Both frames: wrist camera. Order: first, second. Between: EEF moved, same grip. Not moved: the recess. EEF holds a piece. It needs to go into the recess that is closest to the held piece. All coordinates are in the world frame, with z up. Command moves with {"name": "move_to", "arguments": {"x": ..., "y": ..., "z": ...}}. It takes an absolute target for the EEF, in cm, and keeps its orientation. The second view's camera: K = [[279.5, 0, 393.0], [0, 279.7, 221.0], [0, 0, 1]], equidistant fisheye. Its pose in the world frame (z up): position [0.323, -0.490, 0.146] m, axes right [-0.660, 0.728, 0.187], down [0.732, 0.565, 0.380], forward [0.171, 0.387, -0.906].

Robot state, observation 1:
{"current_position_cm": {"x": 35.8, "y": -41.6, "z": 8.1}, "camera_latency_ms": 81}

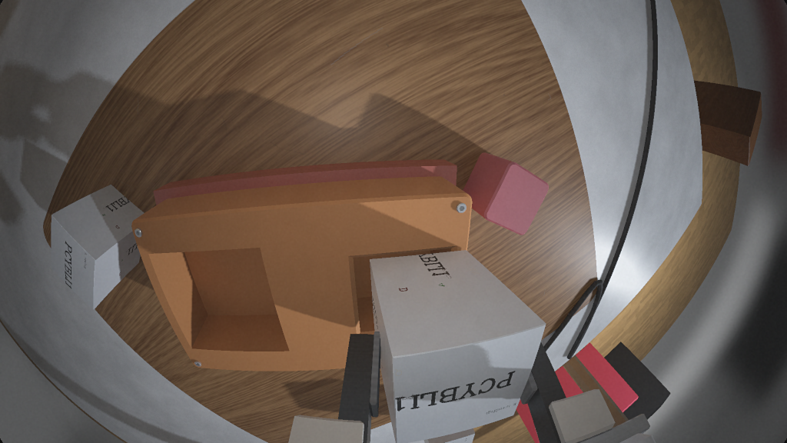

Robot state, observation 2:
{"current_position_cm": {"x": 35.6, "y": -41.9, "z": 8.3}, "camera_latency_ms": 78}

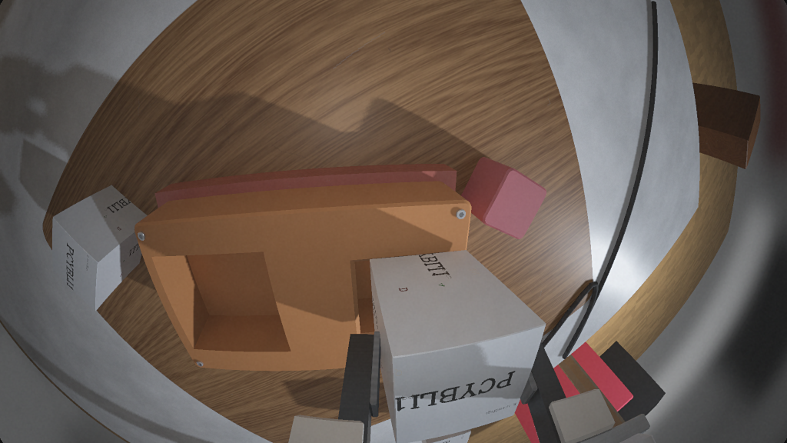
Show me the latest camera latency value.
78 ms
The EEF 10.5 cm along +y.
{"name": "move_to", "arguments": {"x": 35.6, "y": -31.4, "z": 8.3}}
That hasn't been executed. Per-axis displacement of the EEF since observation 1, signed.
{"x": -0.2, "y": -0.3, "z": 0.2}
